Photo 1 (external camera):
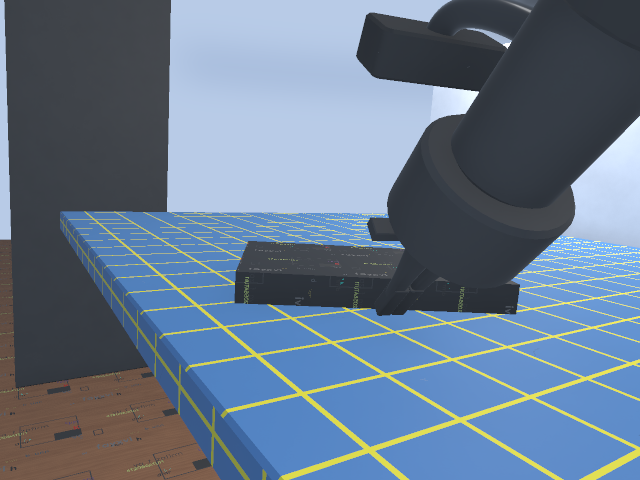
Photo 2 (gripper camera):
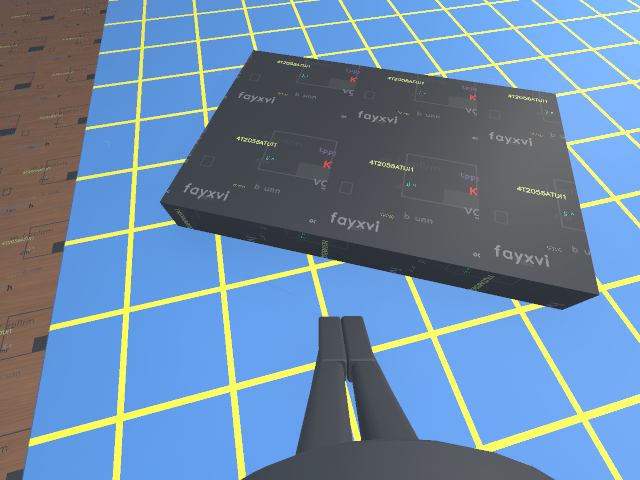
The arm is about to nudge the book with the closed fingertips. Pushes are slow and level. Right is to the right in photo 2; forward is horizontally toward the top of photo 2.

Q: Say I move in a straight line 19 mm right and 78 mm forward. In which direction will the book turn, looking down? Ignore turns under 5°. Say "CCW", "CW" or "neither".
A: neither

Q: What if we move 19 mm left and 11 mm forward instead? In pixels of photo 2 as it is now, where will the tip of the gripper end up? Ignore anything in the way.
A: (298, 300)

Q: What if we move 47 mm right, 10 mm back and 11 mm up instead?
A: (461, 343)

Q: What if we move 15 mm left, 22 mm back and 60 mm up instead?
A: (295, 359)

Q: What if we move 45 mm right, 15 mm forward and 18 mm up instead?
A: (451, 279)

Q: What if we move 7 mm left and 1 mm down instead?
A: (324, 326)
